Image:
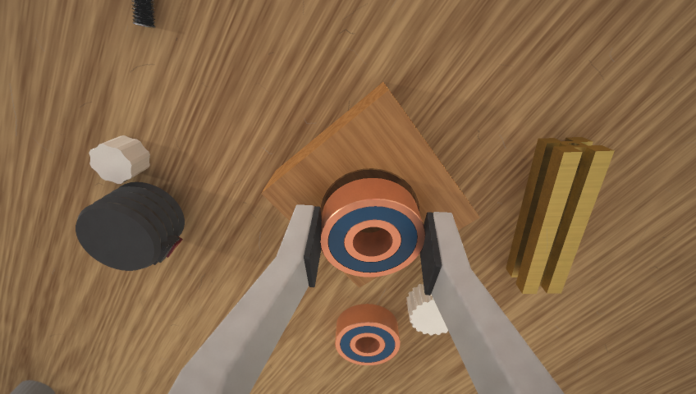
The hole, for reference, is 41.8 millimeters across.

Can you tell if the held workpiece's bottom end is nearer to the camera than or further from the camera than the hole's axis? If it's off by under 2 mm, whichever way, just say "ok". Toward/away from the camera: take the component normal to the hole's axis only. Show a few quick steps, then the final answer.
Leading end at (369, 219), hole at (369, 214)
Gap along the axis ≈ 4.0 mm
Pushed straight in, it lands at (369, 214)
Its miss has a component of 0.1 px nearer to the camera
Scale that way ≈ 1.96 px/mm
Offset = 0.1 / 1.96 = 0.1 mm
Final answer: ok

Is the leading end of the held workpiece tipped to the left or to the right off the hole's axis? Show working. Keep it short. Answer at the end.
Leading end at (369, 219)
10 mm back along its center line: (371, 234)
If it were straight, that would be at (370, 232)
The difference has a component of 0.9 px to the right
At about 2.5 px/mm, that's 0.9 / 2.5 = 0.4 mm
Its rear end leans asin(0.4 / 10) = 2° that way, so its leading end points to the left
Final answer: Left

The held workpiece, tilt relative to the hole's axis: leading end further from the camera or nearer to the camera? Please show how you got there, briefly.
If it were straight, the held workpiece would be seen about 31° from end-on
It's seen about 39° from end-on
Its rear end leans 39 - 31 = 8° further from the camera, so its leading end points nearer to the camera
Final answer: Nearer
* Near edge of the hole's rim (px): (366, 170)
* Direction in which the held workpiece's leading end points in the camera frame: [-0.02, -0.57, 0.82]
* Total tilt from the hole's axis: 8 deg
